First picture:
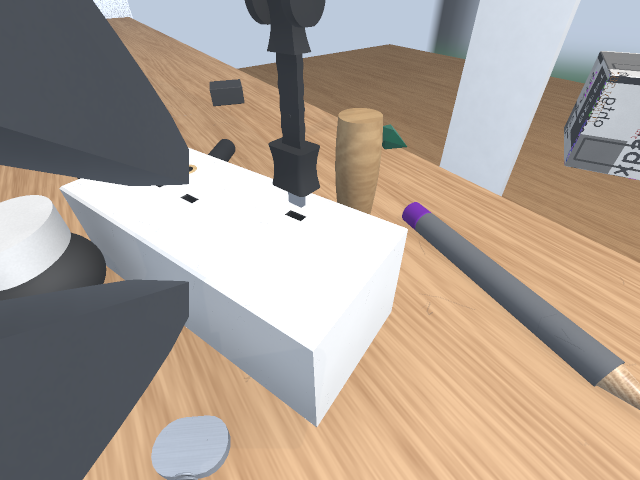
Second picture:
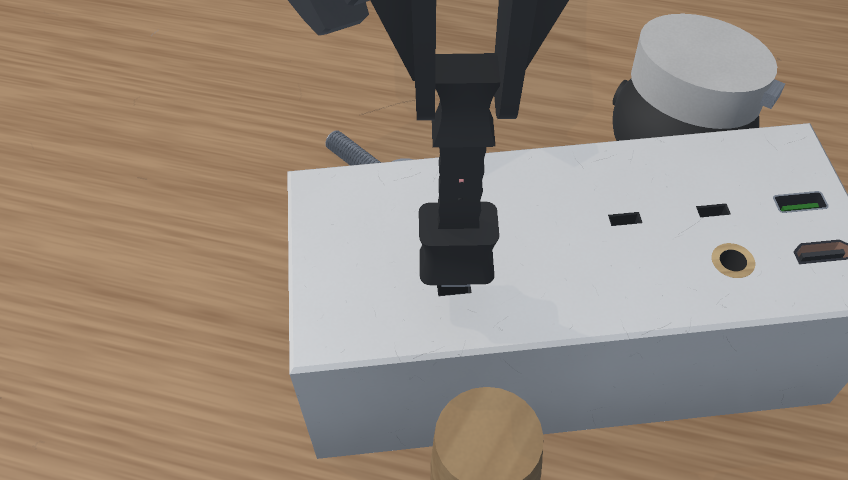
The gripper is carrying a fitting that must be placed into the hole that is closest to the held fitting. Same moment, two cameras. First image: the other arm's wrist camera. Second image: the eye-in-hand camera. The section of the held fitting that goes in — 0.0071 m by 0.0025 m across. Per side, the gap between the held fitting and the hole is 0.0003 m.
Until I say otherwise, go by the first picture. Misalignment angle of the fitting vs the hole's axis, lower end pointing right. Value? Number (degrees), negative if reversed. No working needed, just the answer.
-1
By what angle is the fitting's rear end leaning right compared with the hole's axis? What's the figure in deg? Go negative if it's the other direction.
1
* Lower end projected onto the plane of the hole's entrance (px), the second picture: (455, 293)
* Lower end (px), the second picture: (455, 282)
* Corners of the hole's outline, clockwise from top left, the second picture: (438, 284), (468, 281), (469, 291), (439, 294)
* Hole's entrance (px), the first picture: (295, 215)
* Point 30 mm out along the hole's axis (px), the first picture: (290, 147)
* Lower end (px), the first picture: (297, 203)
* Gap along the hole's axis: 5.0 mm
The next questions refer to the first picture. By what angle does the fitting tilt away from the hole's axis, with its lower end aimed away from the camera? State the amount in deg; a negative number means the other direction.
-2
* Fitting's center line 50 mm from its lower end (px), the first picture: (289, 69)
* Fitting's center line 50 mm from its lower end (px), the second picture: (462, 149)
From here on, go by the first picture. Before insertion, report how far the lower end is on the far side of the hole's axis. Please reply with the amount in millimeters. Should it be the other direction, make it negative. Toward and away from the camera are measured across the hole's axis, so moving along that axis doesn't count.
1.3
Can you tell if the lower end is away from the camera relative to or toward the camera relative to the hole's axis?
Away
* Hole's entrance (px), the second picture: (454, 288)
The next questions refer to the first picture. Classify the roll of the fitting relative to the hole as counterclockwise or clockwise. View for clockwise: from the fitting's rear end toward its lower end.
Clockwise
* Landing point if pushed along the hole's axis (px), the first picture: (297, 213)
